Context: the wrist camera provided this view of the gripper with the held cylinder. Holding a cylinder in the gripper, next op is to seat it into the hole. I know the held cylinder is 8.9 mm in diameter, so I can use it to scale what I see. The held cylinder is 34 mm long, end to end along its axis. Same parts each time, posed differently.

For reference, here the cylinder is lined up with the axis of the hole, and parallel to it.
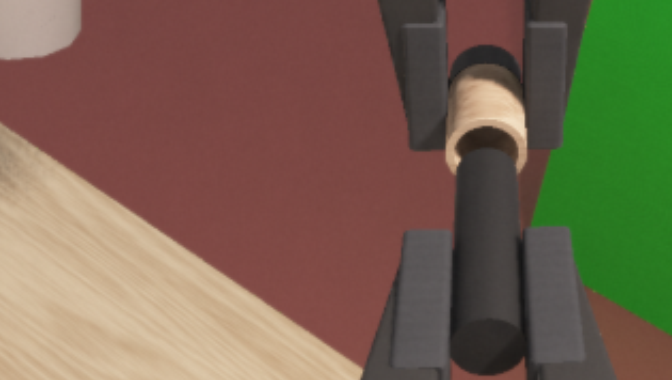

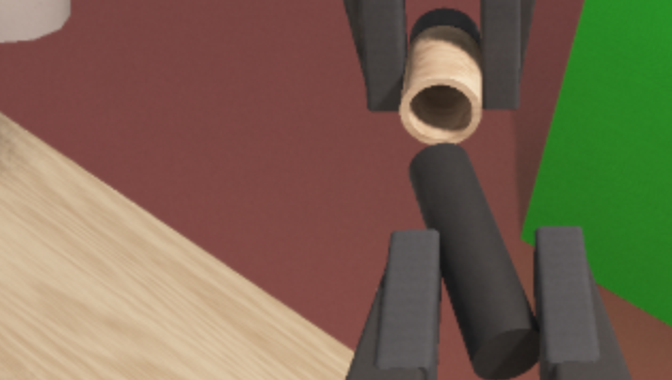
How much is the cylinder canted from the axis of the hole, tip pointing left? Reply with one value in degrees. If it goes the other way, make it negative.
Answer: +16

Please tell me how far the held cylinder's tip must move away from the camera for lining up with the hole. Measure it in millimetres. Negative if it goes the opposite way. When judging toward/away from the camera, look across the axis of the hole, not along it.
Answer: -2.0

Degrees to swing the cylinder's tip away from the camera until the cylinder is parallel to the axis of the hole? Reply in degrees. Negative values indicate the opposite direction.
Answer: +5
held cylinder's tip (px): (439,167)
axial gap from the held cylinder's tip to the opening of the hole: 11.4 mm

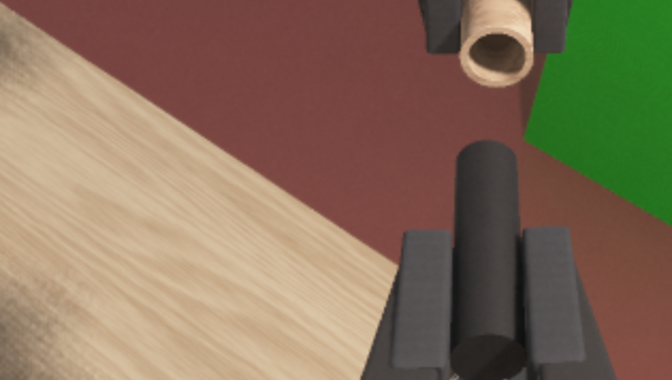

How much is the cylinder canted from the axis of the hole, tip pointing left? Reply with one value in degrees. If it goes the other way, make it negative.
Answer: 0

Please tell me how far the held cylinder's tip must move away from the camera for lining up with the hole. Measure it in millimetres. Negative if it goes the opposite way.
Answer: +0.2

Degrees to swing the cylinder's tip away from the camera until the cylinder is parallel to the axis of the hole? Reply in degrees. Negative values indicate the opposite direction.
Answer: 0
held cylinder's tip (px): (486,163)
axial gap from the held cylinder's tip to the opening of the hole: 27.0 mm

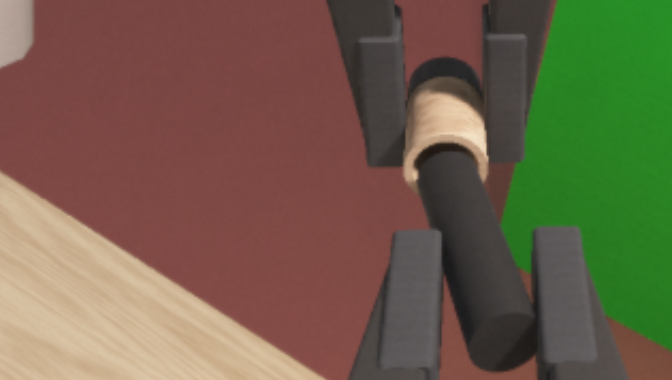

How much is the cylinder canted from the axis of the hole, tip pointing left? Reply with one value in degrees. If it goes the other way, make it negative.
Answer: +11

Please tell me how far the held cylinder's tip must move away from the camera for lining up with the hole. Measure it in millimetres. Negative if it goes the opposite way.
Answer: +0.2

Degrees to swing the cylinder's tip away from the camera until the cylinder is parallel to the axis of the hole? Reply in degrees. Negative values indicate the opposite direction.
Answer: -1
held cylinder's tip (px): (447,177)
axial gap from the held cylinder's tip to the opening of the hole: 2.2 mm

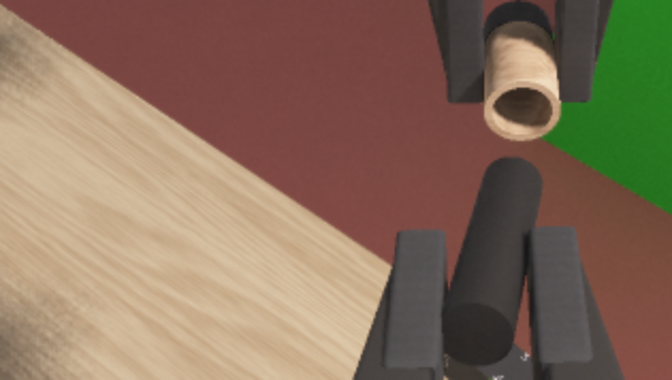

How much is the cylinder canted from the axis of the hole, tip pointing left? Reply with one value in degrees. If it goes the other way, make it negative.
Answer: -8

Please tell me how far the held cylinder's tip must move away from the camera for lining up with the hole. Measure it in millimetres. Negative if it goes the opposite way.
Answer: +0.2

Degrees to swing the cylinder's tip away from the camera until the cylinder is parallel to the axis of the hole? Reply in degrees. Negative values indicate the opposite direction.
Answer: -13
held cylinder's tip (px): (512,183)
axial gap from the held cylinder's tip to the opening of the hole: 16.8 mm
